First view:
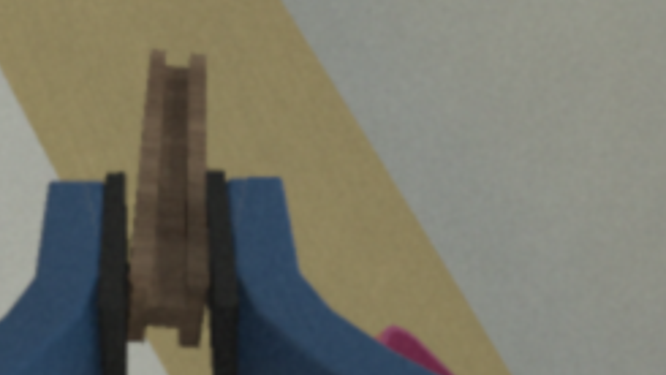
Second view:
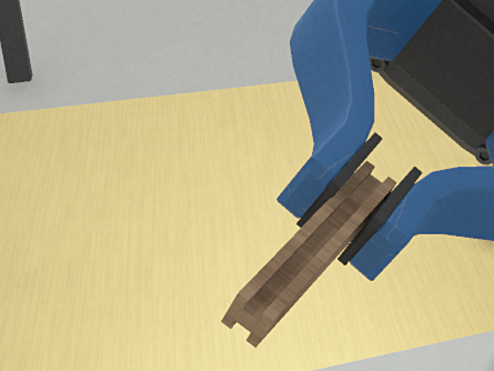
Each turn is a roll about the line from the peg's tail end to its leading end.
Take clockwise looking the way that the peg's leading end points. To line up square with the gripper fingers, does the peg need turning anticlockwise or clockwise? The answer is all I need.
Anticlockwise
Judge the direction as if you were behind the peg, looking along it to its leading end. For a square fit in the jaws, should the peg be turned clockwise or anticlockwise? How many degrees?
Anticlockwise, 7.0°
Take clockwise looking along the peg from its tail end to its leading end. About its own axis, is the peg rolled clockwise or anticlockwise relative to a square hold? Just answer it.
Clockwise
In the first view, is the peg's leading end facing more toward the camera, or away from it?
Away
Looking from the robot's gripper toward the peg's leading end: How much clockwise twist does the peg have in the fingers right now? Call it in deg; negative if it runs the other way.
7.0
